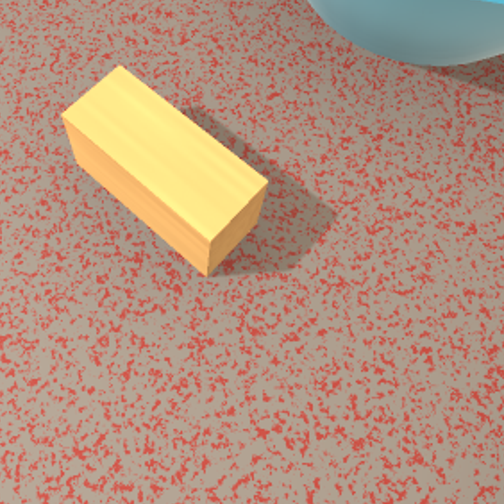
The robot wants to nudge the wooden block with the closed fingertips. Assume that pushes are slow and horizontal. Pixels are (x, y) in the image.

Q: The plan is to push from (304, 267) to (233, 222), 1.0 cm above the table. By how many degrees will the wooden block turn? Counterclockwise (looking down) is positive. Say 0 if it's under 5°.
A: 0

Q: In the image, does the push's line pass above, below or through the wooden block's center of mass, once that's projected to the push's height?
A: Through it

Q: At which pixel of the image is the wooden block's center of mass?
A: (163, 171)
